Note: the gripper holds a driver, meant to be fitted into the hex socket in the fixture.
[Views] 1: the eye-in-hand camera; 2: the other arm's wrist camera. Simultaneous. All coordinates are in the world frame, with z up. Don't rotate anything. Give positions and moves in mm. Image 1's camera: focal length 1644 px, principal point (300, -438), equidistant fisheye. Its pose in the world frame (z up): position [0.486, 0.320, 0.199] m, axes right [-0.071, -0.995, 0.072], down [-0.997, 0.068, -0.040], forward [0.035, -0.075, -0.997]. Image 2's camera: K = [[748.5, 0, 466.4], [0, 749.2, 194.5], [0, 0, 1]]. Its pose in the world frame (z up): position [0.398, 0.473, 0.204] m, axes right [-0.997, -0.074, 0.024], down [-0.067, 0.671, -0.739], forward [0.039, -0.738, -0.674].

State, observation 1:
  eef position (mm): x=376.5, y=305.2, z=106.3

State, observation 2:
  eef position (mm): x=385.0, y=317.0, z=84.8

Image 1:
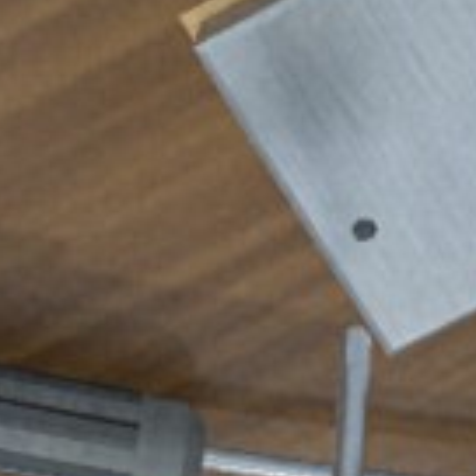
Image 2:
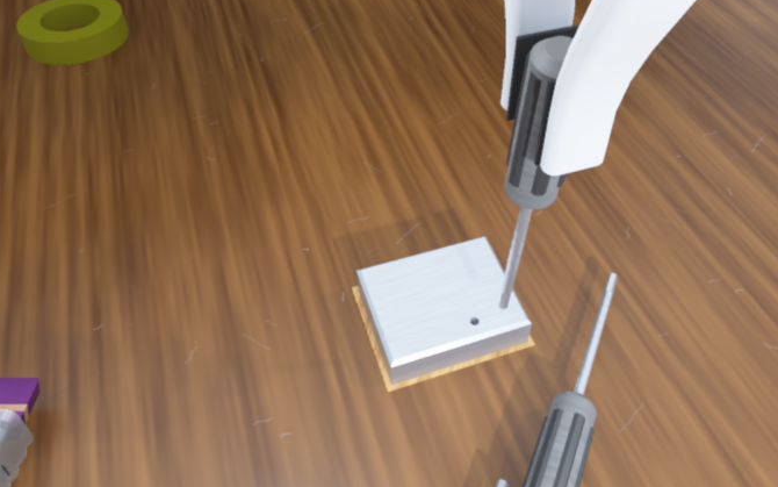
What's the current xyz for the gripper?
x=385.0, y=317.0, z=84.8

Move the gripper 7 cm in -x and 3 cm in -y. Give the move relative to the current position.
x=-70.0, y=-30.0, z=0.0

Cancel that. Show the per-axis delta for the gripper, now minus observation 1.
x=8.5, y=11.8, z=-21.5

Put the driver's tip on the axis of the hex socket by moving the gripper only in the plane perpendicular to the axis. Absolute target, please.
x=394.3, y=314.8, z=85.3
